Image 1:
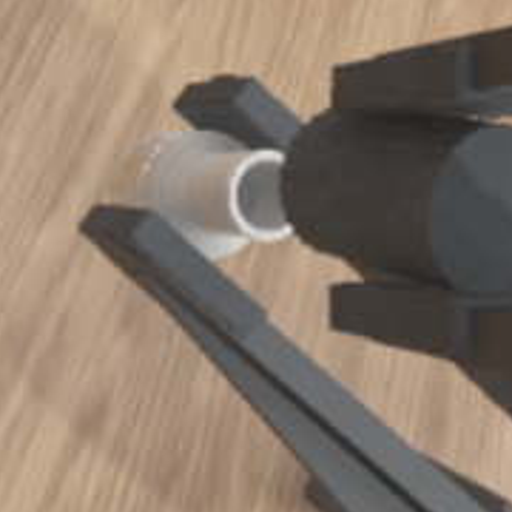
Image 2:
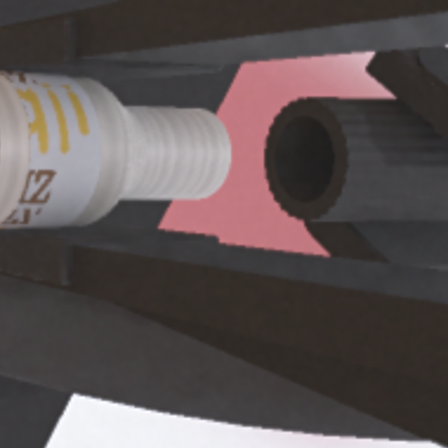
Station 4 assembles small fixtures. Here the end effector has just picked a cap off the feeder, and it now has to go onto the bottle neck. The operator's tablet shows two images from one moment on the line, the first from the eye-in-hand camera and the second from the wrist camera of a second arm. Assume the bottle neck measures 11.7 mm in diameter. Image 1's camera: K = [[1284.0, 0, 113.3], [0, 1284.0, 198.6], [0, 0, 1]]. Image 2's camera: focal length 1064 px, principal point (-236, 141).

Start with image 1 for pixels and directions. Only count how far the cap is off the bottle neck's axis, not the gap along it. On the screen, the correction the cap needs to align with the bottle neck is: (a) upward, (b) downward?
(b) downward
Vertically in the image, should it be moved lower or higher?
Lower
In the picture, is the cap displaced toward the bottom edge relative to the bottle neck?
No
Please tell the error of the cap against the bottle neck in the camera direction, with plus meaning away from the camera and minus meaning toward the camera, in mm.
-1.6 mm
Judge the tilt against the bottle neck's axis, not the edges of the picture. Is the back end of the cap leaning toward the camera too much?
No
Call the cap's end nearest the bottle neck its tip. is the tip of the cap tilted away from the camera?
no
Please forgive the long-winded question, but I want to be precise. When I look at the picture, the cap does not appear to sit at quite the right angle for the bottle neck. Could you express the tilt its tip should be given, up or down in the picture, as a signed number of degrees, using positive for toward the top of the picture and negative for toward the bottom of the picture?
-8°
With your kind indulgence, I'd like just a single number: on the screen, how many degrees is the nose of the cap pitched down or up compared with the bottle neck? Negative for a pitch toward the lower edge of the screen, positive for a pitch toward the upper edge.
+8°
